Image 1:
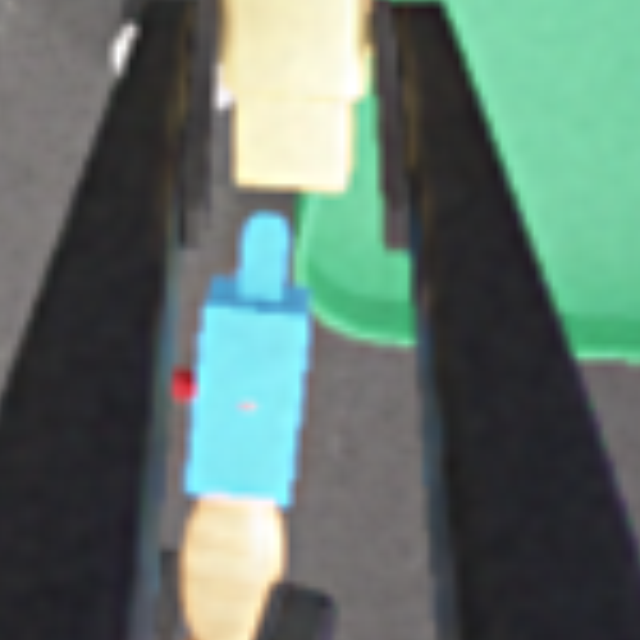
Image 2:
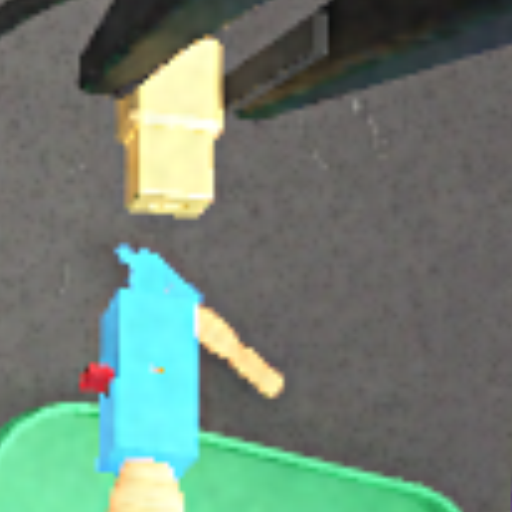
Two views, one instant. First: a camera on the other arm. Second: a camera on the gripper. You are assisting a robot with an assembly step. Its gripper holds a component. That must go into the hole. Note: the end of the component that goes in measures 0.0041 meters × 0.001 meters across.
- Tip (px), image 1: [268, 216]
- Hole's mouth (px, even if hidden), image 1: [293, 170]
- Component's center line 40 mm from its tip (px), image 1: [231, 561]
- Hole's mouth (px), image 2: [169, 205]
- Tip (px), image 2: [148, 253]
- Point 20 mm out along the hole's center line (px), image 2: [170, 351]
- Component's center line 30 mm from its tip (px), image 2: [147, 465]
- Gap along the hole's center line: 6.4 mm
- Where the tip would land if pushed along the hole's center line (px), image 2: [148, 207]
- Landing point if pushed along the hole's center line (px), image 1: [269, 160]
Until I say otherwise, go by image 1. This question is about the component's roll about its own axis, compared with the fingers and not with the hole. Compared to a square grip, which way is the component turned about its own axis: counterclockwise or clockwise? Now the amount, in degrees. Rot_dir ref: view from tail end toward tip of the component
Can't tell exactly from this view: somewhere between 41 degrees clockwise and 28 degrees counterclockwise. I'd look again from closer, or from another side.
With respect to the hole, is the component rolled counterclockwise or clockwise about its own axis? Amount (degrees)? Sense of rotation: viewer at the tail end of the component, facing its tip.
Can't tell exactly from this view: somewhere between 14 degrees clockwise and 55 degrees counterclockwise. I'd look again from closer, or from another side.
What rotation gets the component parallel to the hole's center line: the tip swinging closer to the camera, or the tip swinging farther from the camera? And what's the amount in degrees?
Closer, 12 degrees
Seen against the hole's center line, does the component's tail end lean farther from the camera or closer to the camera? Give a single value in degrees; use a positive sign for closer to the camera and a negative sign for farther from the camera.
12
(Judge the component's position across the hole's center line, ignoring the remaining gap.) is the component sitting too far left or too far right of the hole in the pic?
too far left
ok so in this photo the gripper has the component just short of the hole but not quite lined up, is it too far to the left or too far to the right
too far to the left
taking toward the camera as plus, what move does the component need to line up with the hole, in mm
+1.8 mm
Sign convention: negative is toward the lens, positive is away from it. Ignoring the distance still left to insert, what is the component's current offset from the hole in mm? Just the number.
1.8
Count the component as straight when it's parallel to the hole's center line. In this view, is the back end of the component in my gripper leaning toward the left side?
Yes
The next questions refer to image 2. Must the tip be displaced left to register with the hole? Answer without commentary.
No
